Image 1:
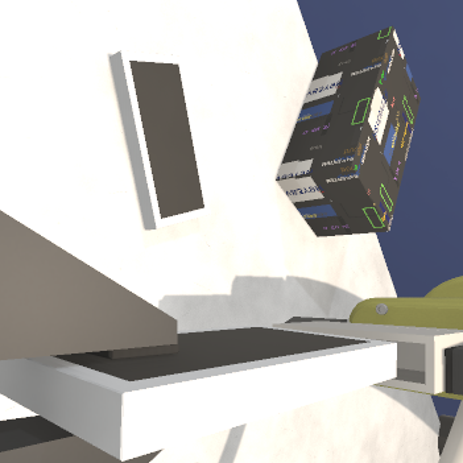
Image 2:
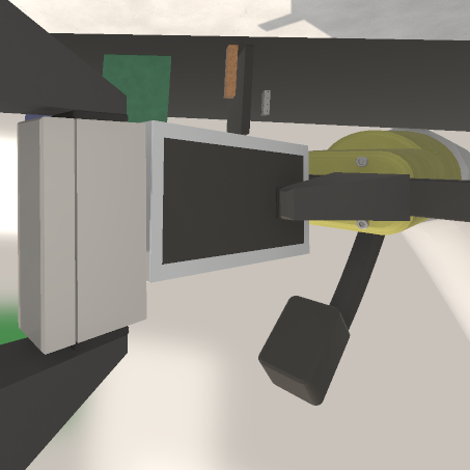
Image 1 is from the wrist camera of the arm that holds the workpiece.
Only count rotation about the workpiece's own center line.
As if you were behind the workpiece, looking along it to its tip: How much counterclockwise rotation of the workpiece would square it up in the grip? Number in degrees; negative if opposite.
+3
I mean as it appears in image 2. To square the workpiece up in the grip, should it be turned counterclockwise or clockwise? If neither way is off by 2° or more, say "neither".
clockwise
